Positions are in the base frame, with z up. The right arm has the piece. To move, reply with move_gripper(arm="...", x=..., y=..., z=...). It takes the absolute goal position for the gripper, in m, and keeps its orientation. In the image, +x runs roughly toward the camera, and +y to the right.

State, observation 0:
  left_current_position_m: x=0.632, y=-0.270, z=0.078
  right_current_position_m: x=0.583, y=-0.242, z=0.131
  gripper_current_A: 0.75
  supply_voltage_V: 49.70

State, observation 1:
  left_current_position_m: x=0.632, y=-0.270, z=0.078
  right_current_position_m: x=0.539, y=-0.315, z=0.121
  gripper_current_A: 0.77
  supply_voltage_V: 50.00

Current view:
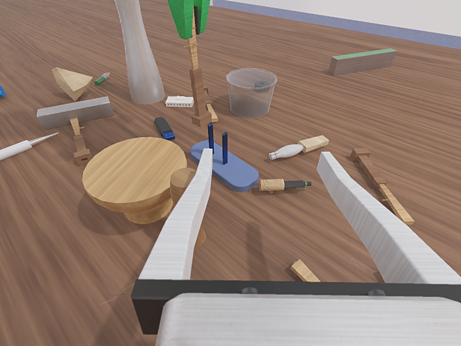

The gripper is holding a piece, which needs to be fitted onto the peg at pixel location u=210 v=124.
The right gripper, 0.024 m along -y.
move_gripper(arm="right", x=0.539, y=-0.339, z=0.121)
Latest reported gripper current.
0.77 A
